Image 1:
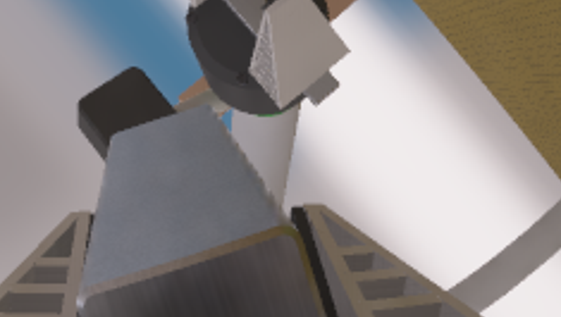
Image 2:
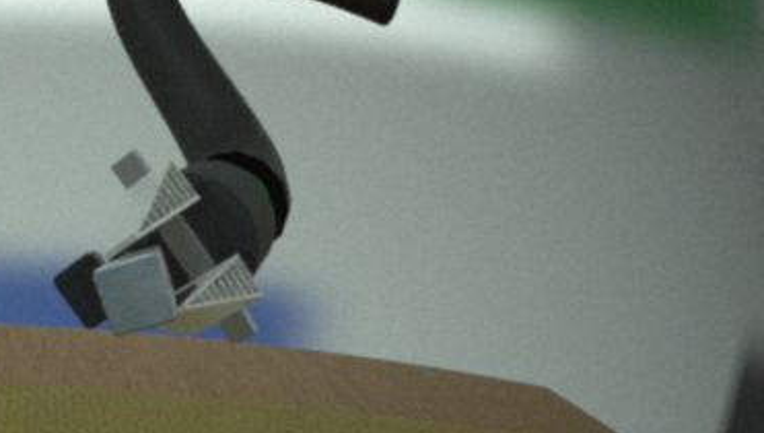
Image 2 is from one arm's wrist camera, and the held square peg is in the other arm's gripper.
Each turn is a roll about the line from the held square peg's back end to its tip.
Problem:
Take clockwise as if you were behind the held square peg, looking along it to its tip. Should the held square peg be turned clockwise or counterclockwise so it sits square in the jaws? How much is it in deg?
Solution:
clockwise, 17°
